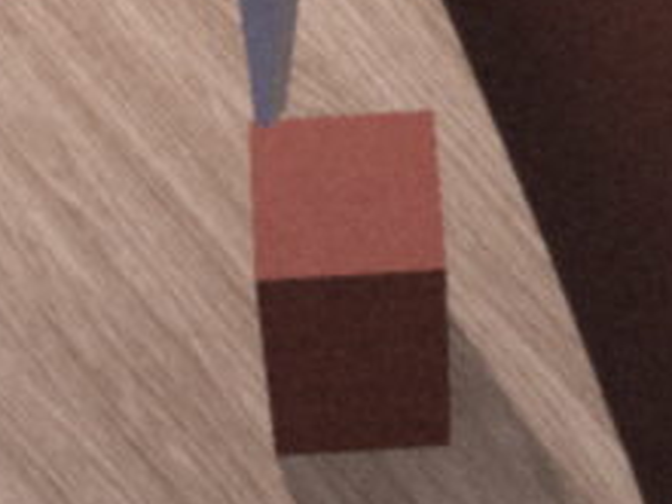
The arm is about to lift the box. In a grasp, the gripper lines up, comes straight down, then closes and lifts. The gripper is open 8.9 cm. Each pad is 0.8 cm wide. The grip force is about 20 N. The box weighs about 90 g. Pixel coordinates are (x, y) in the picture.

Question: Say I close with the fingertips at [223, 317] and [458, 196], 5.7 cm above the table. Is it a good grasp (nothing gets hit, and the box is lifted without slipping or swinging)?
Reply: Yes
